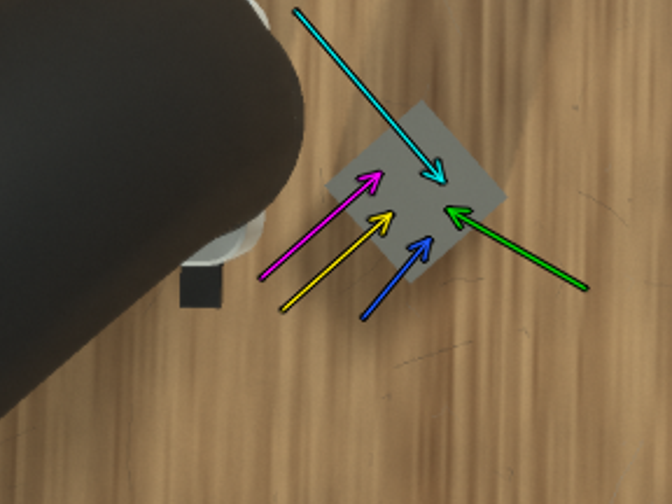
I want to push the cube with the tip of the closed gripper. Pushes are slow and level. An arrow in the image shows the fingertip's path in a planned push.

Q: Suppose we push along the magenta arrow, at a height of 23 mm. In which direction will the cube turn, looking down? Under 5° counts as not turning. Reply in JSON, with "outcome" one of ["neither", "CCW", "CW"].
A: {"outcome": "CW"}
